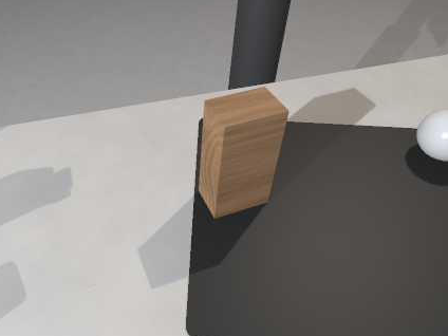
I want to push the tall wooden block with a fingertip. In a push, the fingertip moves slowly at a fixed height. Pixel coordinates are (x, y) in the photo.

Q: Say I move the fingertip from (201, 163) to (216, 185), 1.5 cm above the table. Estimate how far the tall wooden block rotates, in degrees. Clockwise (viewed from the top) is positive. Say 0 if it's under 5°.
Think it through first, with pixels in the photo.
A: In the photo, it goes mostly down.
The center of mass is at (238, 155). Projected to the push's height, it's at (234, 184).
The push's line passes left of the center of mass.
Pushing down, left of the center of mass, turns it counterclockwise.
Answer: -24
